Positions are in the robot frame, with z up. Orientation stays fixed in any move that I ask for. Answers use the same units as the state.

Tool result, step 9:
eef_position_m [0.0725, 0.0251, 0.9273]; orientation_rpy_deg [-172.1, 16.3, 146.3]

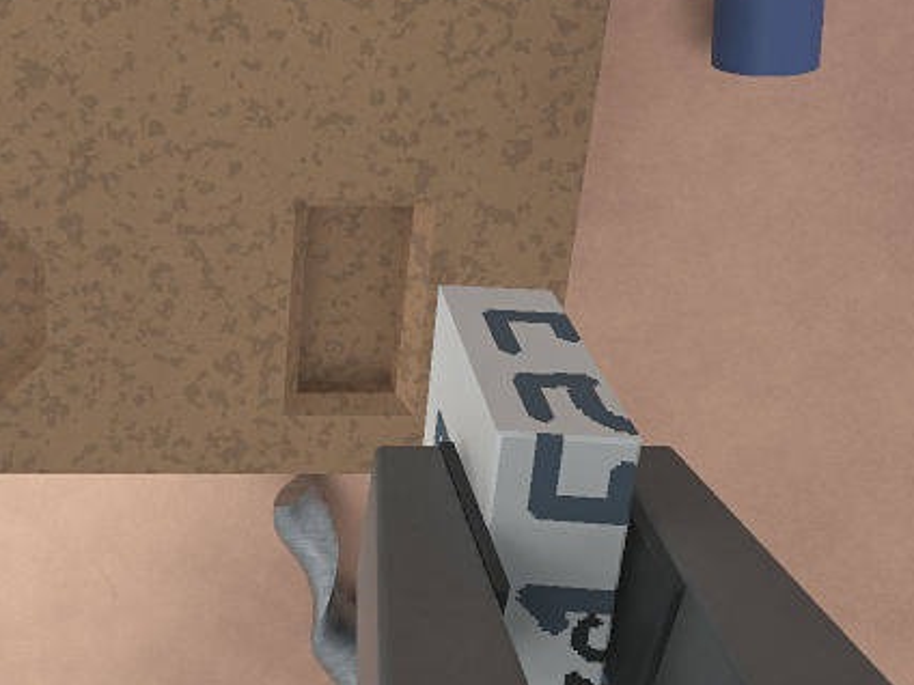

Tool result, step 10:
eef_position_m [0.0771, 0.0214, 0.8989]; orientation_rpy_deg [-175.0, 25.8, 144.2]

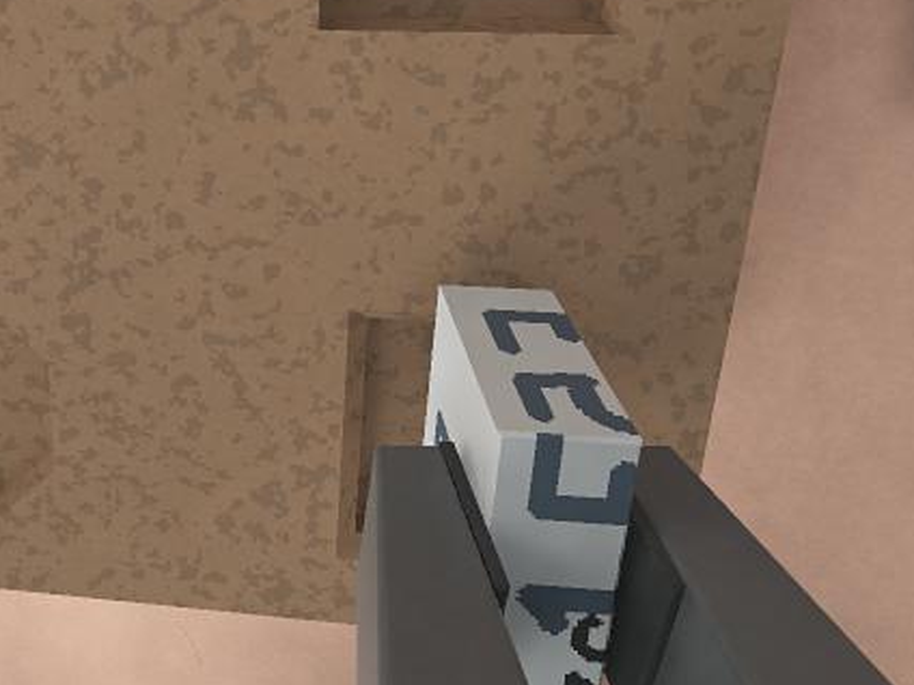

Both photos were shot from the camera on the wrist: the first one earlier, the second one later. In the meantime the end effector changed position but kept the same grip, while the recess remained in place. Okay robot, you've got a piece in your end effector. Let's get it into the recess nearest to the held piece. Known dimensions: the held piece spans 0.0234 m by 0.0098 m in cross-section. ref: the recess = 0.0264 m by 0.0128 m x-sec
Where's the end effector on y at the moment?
0.0214 m

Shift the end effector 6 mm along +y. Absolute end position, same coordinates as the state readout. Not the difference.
[0.0771, 0.0274, 0.8989]

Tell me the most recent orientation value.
[-175.0, 25.8, 144.2]
